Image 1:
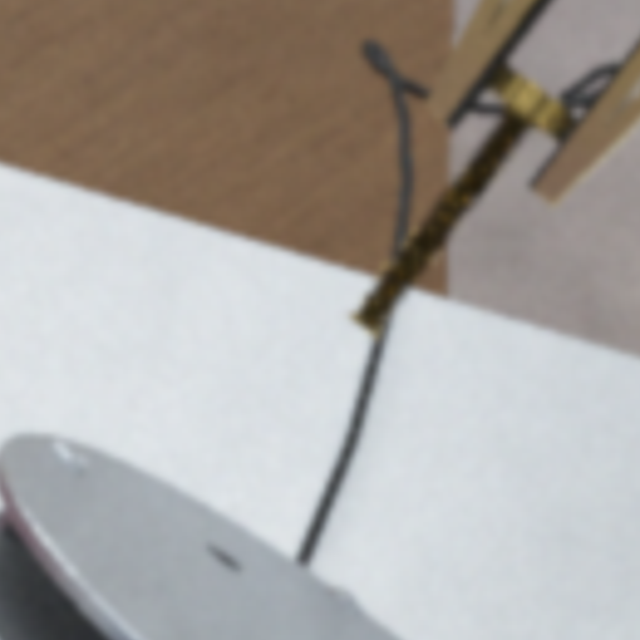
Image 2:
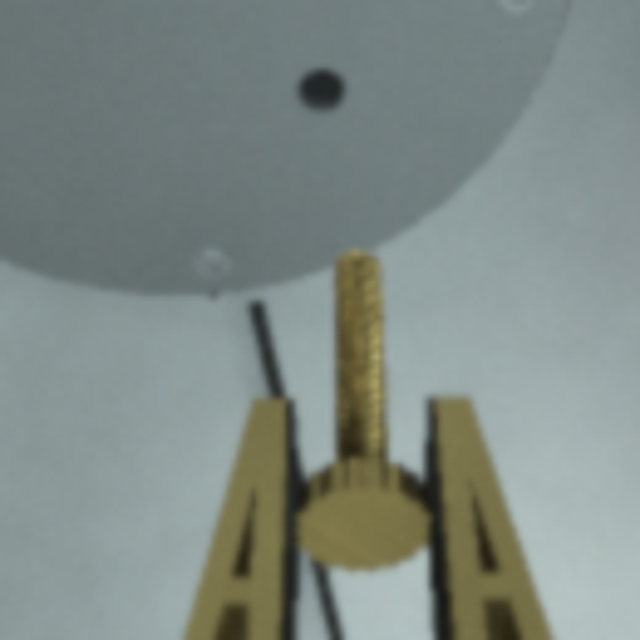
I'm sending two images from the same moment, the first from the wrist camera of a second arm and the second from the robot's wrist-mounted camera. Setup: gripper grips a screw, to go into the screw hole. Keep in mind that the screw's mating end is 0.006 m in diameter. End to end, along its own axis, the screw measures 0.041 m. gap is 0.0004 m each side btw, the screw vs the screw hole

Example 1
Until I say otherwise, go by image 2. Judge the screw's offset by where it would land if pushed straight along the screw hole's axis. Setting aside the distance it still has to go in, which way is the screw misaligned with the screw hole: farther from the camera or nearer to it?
Nearer
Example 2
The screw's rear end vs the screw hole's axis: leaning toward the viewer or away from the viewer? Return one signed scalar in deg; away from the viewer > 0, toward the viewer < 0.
0.5
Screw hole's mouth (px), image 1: x=224, y=558
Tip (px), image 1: x=362, y=327
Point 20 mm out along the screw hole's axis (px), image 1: x=303, y=452
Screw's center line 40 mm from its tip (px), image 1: x=536, y=97
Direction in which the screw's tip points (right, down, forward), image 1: [-0.58, 0.77, 0.28]
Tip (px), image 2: x=357, y=268
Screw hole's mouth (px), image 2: x=322, y=90
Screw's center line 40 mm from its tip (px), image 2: x=363, y=524
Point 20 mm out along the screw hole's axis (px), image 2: x=323, y=177
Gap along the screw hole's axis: 40 mm
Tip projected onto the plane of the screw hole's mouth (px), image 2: x=350, y=80
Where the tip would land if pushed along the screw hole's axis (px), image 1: x=201, y=543
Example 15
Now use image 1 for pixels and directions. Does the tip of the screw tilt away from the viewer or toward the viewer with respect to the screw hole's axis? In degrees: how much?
Toward, 0.4°
